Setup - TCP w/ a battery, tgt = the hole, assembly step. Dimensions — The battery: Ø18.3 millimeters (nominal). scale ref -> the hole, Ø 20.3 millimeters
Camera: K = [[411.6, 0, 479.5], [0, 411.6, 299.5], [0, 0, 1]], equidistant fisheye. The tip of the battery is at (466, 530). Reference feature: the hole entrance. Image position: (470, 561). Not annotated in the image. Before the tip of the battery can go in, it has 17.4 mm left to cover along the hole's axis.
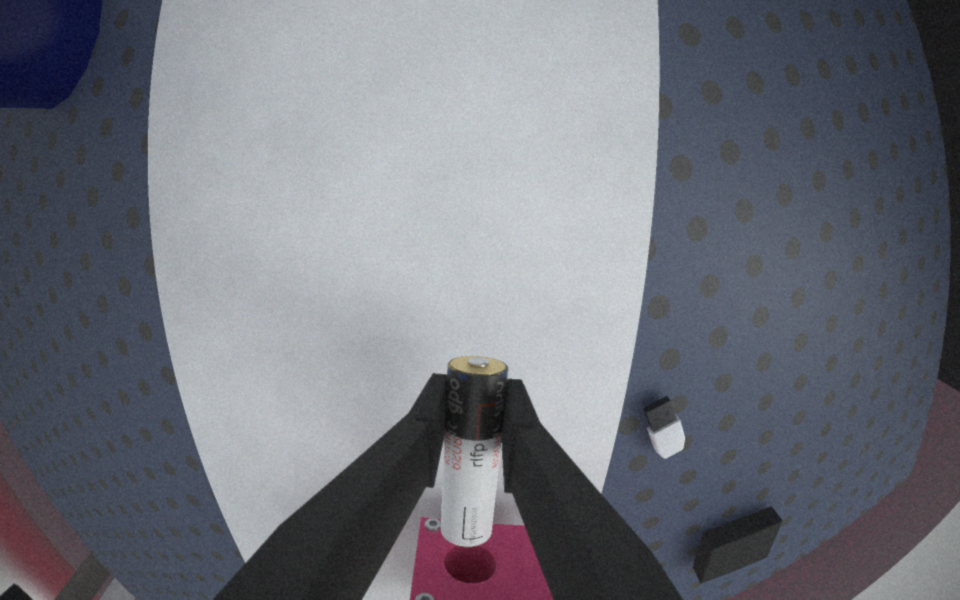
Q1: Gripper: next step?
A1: Swing the battery's tail end 4° right and 7° towards the camera, pivoting on its tip. Move the battery 3.8 mm right and 0.8 mm towards the camera. Then push it straight in.
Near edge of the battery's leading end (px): (462, 546)
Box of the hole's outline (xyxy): [444, 542, 496, 581]
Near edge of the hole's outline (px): (466, 581)
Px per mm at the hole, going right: 2.6
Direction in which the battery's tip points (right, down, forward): [-0.07, 0.98, 0.17]
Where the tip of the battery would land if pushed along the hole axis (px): (461, 558)
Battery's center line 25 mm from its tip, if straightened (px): (474, 482)
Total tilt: 8°
